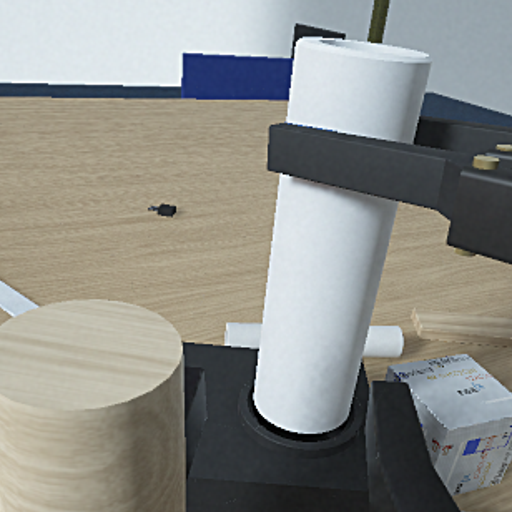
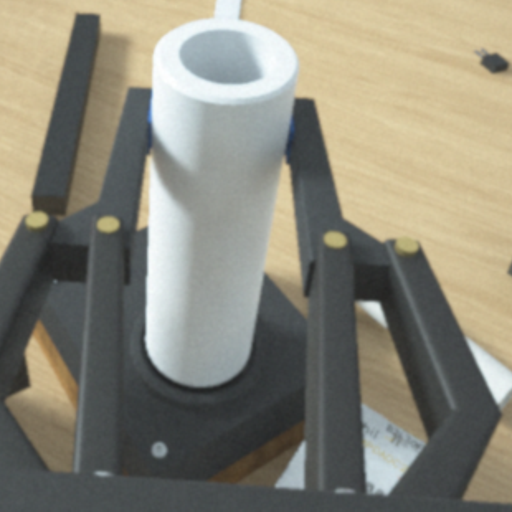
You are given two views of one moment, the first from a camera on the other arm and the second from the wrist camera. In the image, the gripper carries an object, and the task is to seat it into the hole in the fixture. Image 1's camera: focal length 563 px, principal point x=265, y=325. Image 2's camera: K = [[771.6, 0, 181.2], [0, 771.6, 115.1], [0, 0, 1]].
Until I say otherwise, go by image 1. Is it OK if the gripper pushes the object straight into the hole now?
Yes. It's lined up and straight, so slide it straight in.
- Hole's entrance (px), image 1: x=301, y=404
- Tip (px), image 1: x=301, y=400
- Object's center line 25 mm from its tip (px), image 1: x=311, y=344
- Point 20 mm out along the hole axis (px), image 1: x=308, y=360
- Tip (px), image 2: x=198, y=339
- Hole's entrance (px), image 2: x=198, y=342
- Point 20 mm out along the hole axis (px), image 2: x=201, y=306
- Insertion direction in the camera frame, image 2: [-0.04, 0.77, 0.63]
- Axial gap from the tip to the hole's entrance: 0.18 cm
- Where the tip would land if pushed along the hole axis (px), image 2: x=198, y=342
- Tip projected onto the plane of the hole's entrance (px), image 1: x=301, y=404
